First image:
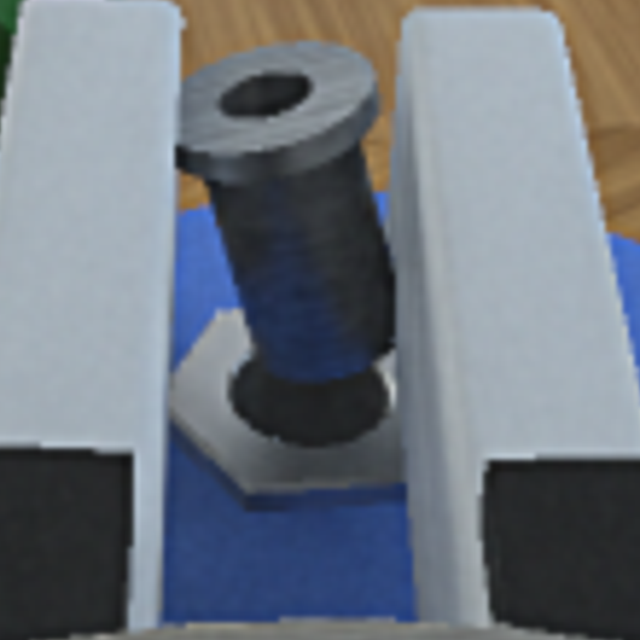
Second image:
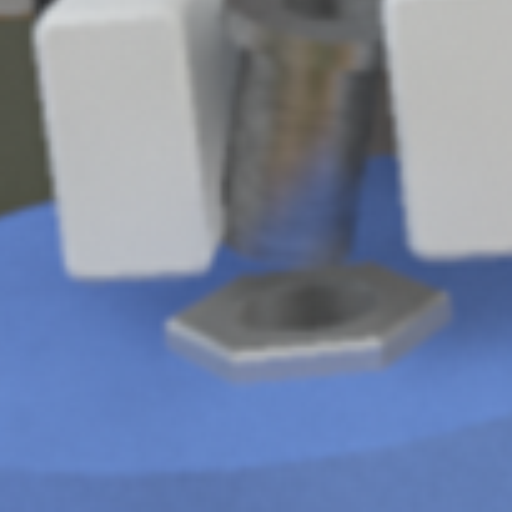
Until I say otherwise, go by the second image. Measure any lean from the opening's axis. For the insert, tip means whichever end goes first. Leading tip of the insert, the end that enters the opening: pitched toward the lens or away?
Away
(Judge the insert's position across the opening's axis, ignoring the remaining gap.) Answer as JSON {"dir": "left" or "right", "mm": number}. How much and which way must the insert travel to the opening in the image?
{"dir": "right", "mm": 1.0}
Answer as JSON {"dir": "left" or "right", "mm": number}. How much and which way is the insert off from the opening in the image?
{"dir": "left", "mm": 1.0}
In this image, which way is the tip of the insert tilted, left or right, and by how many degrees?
Left, 14 degrees
